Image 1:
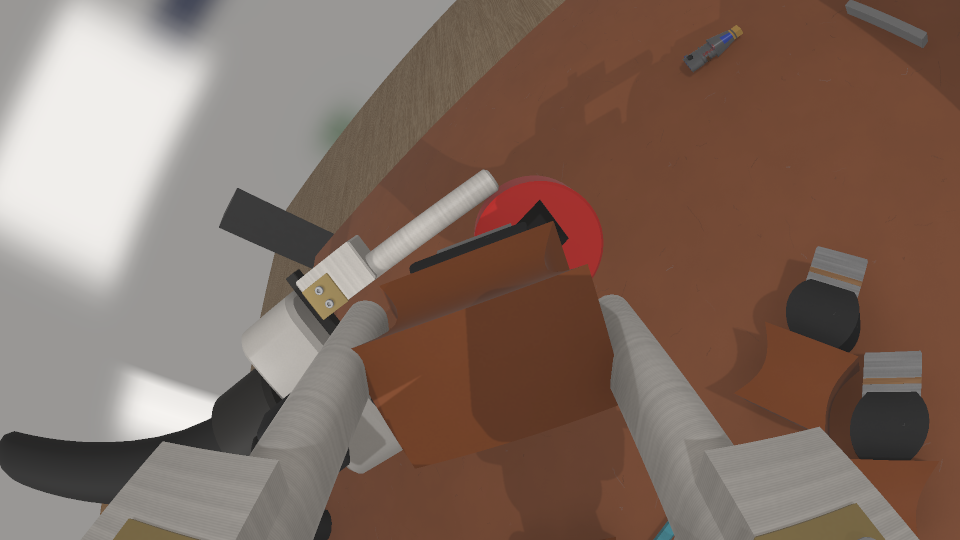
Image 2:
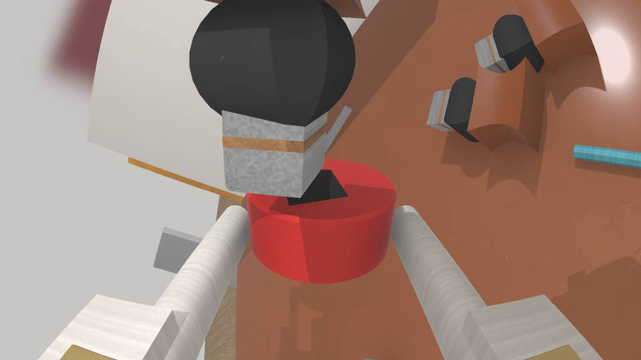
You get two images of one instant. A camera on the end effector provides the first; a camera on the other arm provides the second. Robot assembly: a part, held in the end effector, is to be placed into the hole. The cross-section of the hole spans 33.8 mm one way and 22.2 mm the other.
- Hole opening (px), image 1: (531, 242)
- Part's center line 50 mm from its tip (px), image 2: (287, 13)
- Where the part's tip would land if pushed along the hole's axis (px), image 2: (282, 207)
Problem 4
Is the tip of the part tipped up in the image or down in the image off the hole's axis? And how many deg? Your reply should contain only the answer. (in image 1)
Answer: Up, 1°
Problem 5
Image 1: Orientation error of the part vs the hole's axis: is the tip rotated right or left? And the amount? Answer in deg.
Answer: Left, 1°
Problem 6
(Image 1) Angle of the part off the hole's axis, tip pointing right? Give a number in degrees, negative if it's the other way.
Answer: -1
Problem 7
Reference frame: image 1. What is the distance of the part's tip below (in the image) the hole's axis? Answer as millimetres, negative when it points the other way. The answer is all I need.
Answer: 4.2
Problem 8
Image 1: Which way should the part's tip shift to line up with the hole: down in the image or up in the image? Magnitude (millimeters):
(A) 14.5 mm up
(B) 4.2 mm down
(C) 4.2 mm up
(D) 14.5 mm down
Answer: C
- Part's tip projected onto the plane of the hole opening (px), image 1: (482, 251)
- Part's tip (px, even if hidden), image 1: (482, 258)
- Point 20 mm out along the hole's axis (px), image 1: (536, 254)
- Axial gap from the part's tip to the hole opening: 11.3 mm
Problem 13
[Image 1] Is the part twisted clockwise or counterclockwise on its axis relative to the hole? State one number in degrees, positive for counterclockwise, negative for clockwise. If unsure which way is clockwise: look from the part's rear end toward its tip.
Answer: -27
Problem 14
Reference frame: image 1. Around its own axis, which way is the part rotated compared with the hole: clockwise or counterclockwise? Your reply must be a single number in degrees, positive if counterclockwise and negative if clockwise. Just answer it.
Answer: -27
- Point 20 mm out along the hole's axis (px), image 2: (312, 134)
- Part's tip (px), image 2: (281, 176)
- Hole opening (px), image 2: (311, 183)
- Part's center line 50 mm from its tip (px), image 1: (486, 304)
